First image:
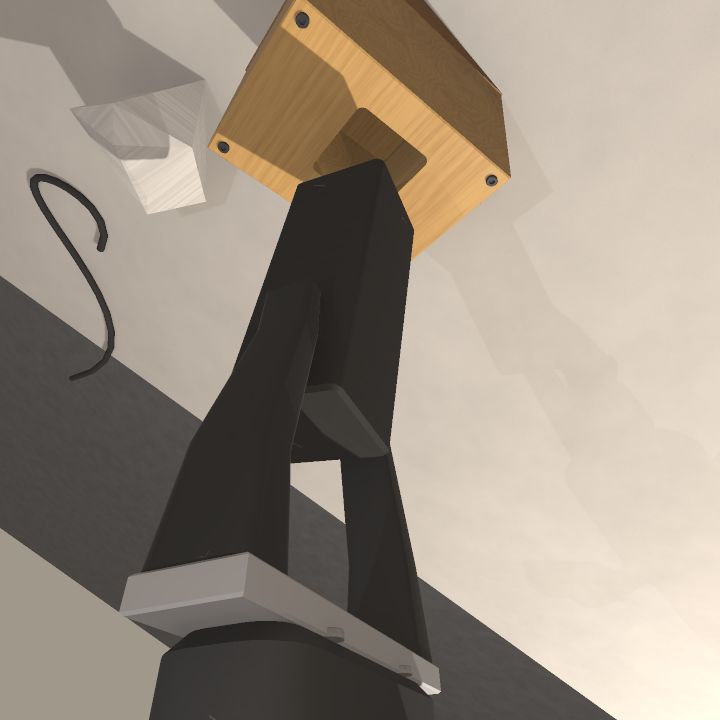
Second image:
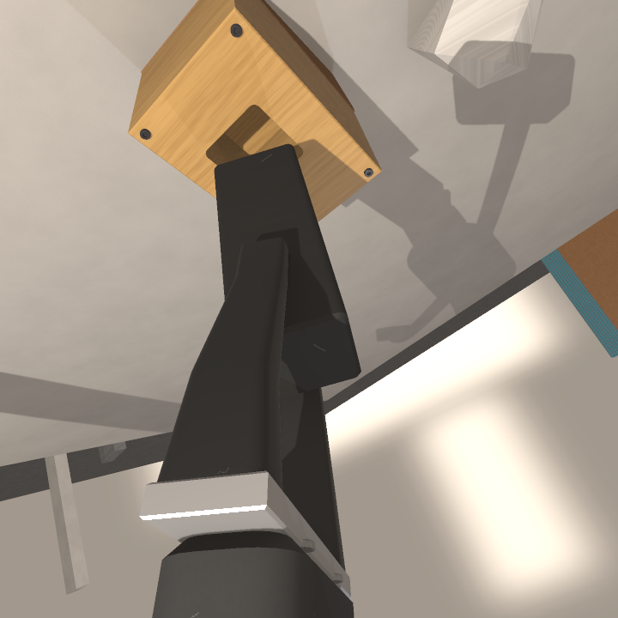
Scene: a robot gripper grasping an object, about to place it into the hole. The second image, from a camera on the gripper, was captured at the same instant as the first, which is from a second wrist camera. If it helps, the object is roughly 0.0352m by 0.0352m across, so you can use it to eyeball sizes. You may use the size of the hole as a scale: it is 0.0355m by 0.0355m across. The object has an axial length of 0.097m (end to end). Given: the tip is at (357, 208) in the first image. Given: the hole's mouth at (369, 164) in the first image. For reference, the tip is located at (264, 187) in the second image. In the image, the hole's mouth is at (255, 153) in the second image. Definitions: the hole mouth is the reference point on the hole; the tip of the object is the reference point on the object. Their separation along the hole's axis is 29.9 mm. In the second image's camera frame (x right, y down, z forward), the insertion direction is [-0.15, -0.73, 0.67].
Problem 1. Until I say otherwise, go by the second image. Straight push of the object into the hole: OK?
No. Roll the object 29° counterclockwise, as seen from its back end. Move the object 1.7 mm left. Then guide it straight in.
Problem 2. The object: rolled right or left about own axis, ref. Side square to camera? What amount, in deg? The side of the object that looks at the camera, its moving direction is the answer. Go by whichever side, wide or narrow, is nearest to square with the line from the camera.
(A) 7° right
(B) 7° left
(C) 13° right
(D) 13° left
B
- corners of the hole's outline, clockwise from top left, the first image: (361, 104), (430, 160), (375, 214), (310, 167)
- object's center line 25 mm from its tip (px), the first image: (347, 252)
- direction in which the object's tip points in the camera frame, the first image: [0.14, -0.78, 0.61]
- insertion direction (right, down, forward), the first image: [0.11, -0.78, 0.62]
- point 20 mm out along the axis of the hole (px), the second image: (258, 175)
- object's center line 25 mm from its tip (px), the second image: (271, 221)
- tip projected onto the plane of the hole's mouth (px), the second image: (258, 153)
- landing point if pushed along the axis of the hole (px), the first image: (364, 164)
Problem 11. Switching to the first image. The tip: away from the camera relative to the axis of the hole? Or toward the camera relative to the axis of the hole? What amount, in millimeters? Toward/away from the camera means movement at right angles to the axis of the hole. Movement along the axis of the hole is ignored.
0.4 mm away
